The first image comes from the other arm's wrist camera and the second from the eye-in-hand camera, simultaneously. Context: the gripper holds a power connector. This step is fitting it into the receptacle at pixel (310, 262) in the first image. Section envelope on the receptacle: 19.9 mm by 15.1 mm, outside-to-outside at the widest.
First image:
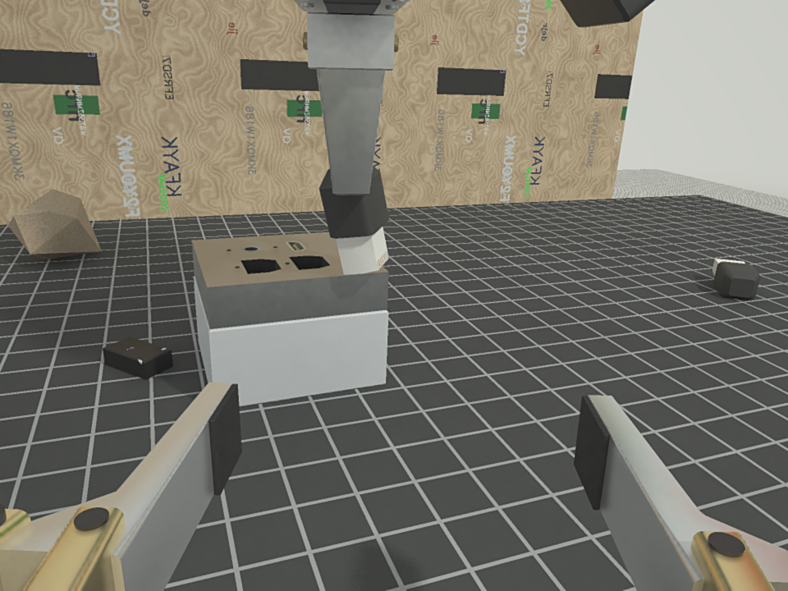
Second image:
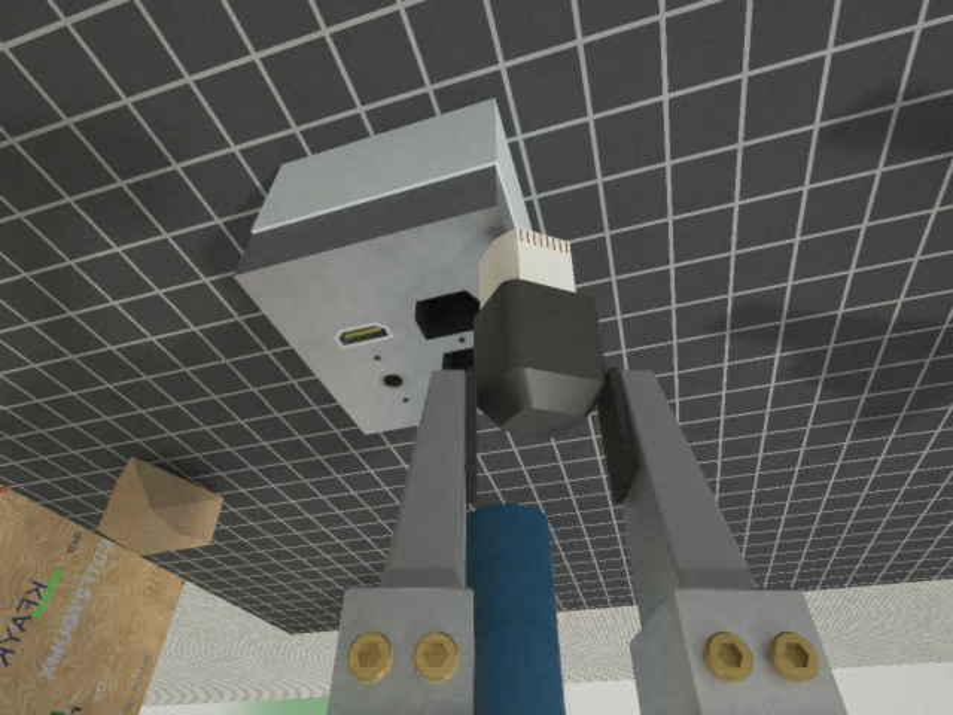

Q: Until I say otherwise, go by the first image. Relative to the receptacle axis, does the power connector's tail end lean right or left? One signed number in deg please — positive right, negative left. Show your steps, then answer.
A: Tip at (367, 265)
30 mm back along its center line: (353, 196)
If it were straight, that would be at (369, 194)
The difference has a component of 16.2 px left
At about 2.47 px/mm, that's 16.2 / 2.47 = 6.6 mm
Its tail end leans asin(6.6 / 30) = 13° that way, so its tip points right
Answer: -13

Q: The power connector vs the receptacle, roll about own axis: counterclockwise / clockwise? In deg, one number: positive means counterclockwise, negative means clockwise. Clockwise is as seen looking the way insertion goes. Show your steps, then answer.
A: Across its tip, its midline runs from (352, 266) to (383, 264)
Matched to the receptacle, that would run from (352, 270) to (383, 260)
So it's rolled about 40° clockwise
Answer: -40

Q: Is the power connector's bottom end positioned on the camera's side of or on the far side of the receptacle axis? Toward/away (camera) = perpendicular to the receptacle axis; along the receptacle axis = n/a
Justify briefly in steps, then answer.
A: The first image: tip at (367, 265), receptacle at (310, 262)
The second image: tip at (528, 253), receptacle at (449, 315)
Let g be the gap along the axis, d the offset away from the first image's camera, and s the offset to the right in the first image
s ≈ 25.1 mm
In the first image it looks -1.4 mm out along the axis: 0.95 g + 0.3 d - 0.01 s = -1.4
In the second image it looks 17.6 mm across the axis (right is positive): -1.0 d - 0.08 s = 17.6
Solving: g = 5.0 mm, d = -19.6 mm
Answer: Camera's side

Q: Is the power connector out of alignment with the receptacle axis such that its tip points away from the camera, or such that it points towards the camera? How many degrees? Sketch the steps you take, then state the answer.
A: Tip at (367, 265)
30 mm back along its center line: (353, 196)
If it were straight, that would be at (369, 194)
The difference has a component of 0.3 px towards the camera
At about 0.51 px/mm, that's 0.3 / 0.51 = 0.6 mm
Its tail end leans asin(0.6 / 30) = 1° that way, so its tip points away from the camera
Answer: Away, 1°
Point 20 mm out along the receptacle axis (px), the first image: (309, 218)
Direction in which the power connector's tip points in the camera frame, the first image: [0.18, 0.91, 0.38]
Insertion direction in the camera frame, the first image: [-0.04, 0.94, 0.35]
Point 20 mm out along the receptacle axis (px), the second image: (446, 370)
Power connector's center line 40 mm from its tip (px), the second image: (541, 410)
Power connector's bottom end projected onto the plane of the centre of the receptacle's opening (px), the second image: (527, 239)
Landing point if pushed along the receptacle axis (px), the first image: (367, 276)
